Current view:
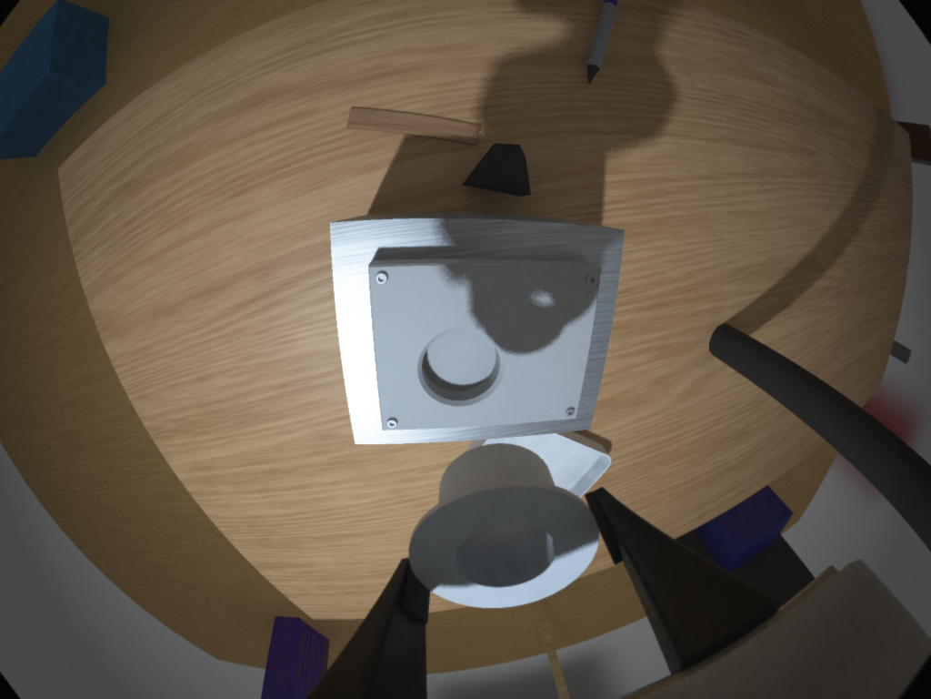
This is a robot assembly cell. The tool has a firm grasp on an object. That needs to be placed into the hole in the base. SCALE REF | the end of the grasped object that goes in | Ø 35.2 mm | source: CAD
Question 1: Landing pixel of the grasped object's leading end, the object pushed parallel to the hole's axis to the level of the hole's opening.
(466, 384)

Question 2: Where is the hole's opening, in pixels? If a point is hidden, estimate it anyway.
(462, 369)

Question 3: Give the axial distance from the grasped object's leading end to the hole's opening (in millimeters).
68

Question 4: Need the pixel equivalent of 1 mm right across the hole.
2.2

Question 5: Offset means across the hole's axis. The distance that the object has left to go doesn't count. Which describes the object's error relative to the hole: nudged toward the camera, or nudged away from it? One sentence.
It's nudged away from the camera.

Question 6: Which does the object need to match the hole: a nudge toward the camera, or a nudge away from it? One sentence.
It needs a nudge toward the camera.

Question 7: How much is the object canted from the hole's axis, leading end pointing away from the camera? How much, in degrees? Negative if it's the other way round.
10

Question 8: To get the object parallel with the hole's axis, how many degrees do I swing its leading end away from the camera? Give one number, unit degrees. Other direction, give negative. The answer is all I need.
-10

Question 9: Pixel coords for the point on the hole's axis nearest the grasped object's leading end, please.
(490, 472)

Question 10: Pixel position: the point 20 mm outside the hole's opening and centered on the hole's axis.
(467, 391)

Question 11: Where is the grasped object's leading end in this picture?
(496, 491)

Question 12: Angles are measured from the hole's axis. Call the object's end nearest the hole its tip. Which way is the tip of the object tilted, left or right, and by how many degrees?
Right, 4 degrees

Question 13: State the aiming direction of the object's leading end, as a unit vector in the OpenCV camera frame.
[0.00, -0.27, 0.96]
